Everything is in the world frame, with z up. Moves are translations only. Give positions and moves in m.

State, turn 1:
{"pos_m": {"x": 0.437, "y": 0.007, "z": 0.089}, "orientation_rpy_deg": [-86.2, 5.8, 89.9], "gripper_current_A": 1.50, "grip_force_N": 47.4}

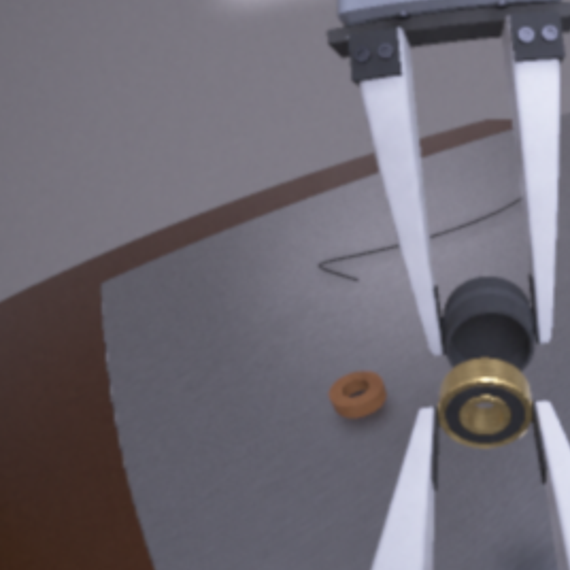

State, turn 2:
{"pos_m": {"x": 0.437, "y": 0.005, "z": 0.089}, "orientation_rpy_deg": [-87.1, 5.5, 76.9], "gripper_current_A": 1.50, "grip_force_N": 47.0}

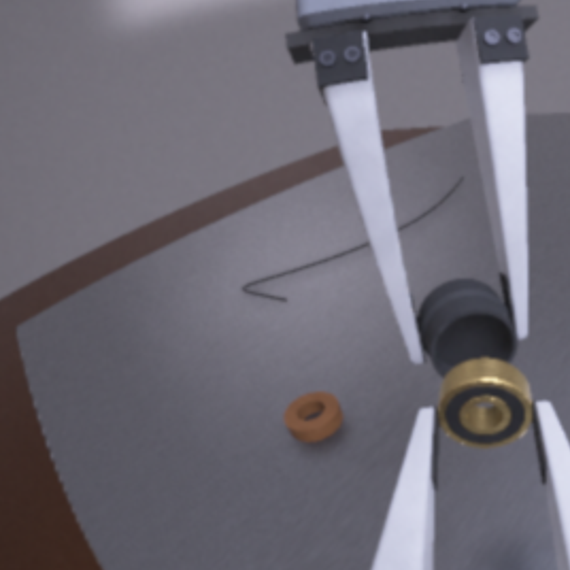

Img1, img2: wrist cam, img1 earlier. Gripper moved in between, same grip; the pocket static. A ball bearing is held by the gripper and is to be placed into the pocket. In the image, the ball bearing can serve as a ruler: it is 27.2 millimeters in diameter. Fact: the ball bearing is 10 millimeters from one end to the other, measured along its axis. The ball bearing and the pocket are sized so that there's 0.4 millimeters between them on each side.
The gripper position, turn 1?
{"x": 0.437, "y": 0.007, "z": 0.089}
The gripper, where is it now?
{"x": 0.437, "y": 0.005, "z": 0.089}
